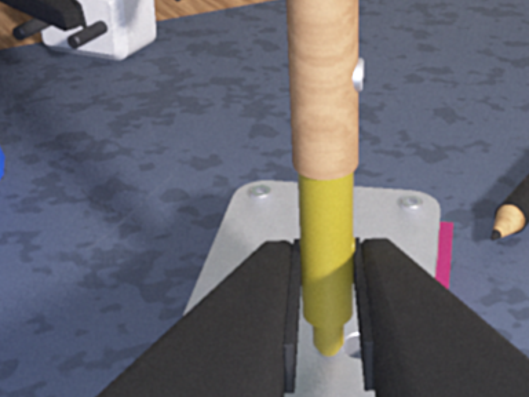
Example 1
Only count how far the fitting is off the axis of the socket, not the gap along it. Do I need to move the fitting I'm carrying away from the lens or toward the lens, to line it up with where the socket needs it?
I need to move it away from the lens.
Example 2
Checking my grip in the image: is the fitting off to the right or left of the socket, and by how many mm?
Left, 5 mm
